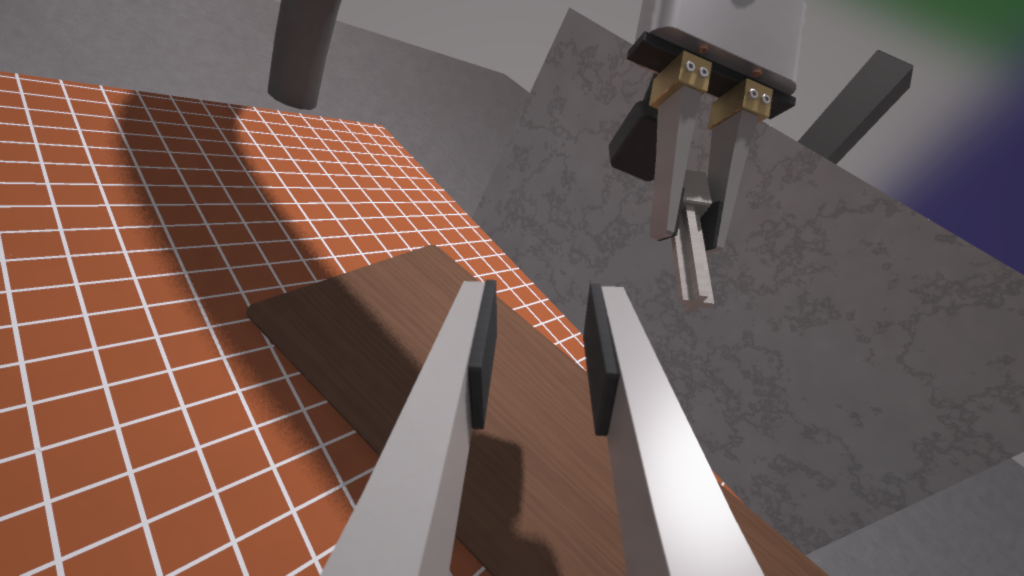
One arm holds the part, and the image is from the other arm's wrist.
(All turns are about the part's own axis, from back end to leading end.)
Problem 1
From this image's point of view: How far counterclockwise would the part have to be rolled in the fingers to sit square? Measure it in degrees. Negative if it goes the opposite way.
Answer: -14

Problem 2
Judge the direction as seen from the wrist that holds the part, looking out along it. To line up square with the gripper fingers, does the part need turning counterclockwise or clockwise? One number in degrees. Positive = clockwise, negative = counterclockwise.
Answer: -14

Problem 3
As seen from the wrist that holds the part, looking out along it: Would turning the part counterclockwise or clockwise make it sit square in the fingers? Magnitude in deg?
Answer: Counterclockwise, 14°

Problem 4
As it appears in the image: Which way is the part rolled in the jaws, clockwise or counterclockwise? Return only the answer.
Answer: Counterclockwise
